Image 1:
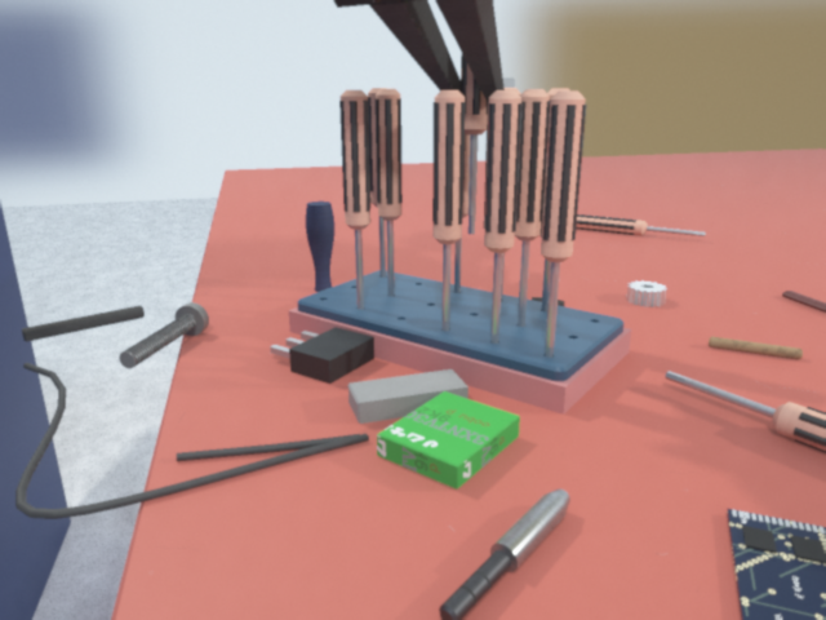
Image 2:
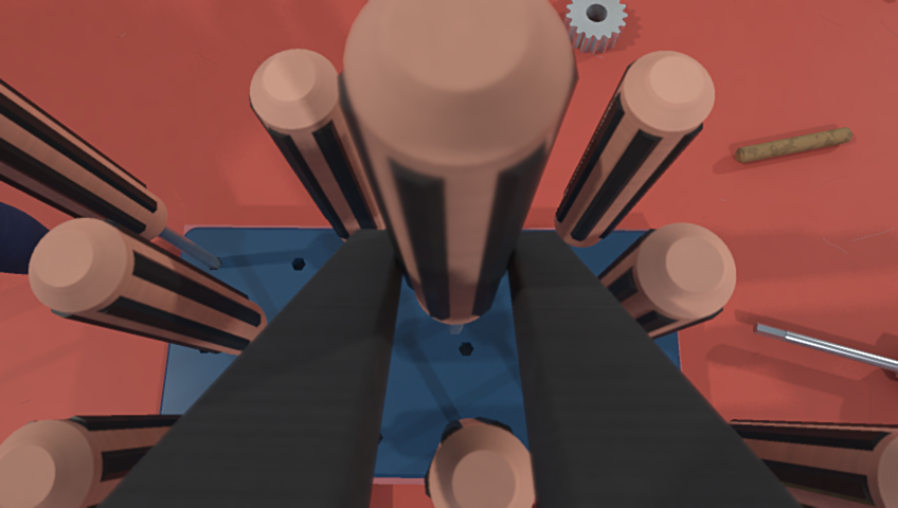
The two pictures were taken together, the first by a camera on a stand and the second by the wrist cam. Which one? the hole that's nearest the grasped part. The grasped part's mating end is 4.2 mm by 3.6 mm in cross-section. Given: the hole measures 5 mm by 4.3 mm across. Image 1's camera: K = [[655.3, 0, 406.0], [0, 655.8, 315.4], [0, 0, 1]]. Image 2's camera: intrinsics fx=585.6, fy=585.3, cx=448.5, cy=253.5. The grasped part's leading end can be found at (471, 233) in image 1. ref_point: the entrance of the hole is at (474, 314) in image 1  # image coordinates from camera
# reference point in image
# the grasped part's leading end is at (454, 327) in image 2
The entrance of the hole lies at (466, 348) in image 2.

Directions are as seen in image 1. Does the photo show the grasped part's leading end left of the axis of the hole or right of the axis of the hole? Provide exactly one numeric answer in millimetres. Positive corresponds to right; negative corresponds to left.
-2.7
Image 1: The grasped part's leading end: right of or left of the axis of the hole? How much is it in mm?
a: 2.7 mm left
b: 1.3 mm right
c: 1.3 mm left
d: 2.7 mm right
a
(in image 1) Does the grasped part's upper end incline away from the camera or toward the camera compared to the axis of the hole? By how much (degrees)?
0.0°
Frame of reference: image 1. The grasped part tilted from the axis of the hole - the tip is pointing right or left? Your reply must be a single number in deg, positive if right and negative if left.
0.0
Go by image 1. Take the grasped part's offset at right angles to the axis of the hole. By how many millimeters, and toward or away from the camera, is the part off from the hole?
2.8 mm away from the camera.
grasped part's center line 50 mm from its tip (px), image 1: (474, 136)
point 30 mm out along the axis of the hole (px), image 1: (475, 261)
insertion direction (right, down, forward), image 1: [0.01, 0.94, 0.34]
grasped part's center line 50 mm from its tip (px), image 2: (455, 288)
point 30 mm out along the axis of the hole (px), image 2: (468, 338)
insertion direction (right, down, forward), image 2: [0.01, 0.26, 0.97]
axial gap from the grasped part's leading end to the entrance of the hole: 44.4 mm
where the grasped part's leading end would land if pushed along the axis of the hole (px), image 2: (454, 345)
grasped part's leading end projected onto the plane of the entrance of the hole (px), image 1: (469, 312)
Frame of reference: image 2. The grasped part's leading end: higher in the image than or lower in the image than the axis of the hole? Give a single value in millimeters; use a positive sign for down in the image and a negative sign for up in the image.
-1.1
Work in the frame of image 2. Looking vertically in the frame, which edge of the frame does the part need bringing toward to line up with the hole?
The bottom edge
